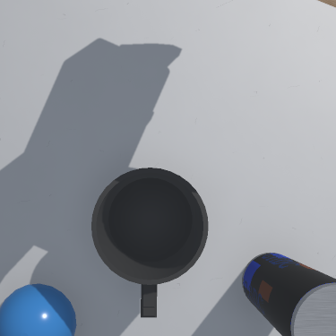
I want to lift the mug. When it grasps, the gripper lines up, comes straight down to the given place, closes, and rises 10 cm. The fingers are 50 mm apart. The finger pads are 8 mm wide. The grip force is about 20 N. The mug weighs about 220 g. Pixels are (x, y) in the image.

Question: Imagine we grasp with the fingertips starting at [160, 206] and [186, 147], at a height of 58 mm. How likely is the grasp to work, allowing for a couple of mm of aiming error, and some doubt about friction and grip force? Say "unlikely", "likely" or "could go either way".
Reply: likely
